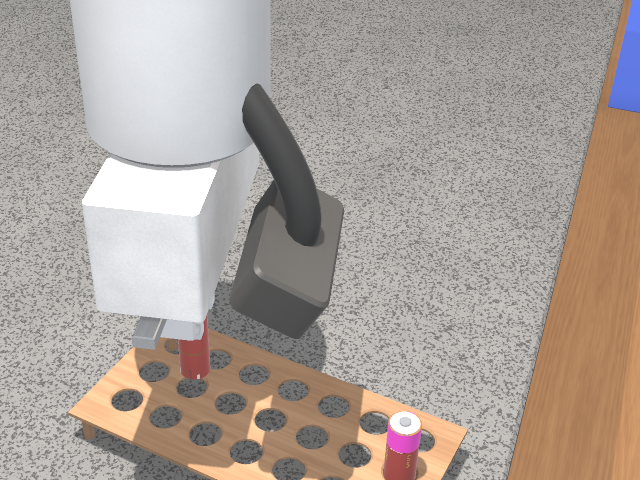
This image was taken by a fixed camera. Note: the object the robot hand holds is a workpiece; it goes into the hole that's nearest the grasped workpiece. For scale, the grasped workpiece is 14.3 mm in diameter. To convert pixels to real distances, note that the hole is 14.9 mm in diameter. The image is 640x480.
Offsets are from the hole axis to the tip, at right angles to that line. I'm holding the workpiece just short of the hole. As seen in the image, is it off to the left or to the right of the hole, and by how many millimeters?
To the right, 2.4 mm

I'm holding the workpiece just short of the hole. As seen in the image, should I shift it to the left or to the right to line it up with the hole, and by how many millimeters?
To the left, 2.4 mm
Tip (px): (195, 369)
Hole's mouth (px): (191, 385)
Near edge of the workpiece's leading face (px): (196, 379)
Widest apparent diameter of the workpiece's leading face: 30 px
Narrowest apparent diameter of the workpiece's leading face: 21 px
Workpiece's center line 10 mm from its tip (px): (194, 354)
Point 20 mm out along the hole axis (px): (189, 355)
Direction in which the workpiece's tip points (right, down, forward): [-0.03, 0.81, 0.59]
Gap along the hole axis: 0.0103 m
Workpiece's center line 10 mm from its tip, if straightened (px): (194, 354)
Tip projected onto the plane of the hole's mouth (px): (196, 384)
